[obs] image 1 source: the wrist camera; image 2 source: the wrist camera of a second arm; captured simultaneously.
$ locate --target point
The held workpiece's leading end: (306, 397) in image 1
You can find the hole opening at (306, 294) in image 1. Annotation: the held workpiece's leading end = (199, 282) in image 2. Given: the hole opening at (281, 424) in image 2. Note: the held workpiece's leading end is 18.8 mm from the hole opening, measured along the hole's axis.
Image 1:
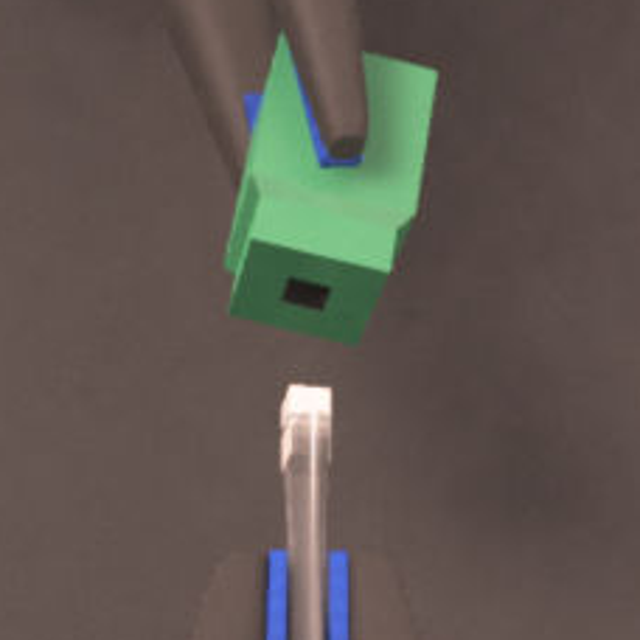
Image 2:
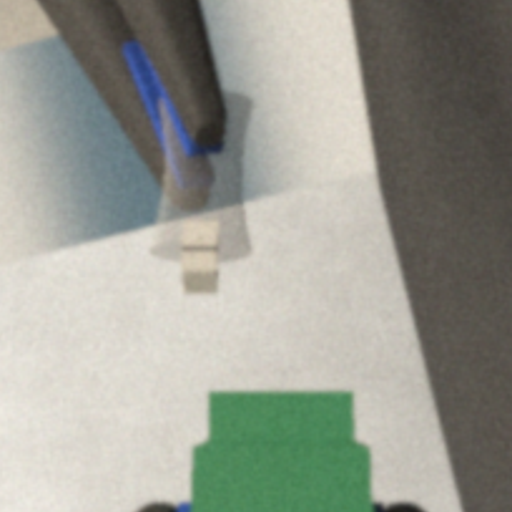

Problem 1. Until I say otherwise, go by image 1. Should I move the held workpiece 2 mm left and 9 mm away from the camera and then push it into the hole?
No. Tilt the held workpiece's back end 9° left, pivoting on its tip. Then make that move, and slide it straight in.

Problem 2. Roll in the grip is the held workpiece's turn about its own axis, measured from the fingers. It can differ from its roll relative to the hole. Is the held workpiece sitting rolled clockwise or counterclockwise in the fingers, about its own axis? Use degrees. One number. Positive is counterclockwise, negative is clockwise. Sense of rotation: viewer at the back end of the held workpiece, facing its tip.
-11
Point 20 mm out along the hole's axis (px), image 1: (277, 449)
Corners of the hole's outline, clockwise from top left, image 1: (289, 277), (330, 288), (321, 310), (281, 301)
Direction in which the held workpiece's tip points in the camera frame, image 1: [0.01, -0.89, 0.46]
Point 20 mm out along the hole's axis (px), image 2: (281, 268)
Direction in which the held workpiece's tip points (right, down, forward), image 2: [0.00, 0.79, -0.61]
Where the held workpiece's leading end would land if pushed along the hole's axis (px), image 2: (195, 427)
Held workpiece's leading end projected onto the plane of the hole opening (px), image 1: (333, 247)

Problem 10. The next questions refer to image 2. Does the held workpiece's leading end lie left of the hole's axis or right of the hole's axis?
Left

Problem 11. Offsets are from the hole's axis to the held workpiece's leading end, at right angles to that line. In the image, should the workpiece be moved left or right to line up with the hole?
Right
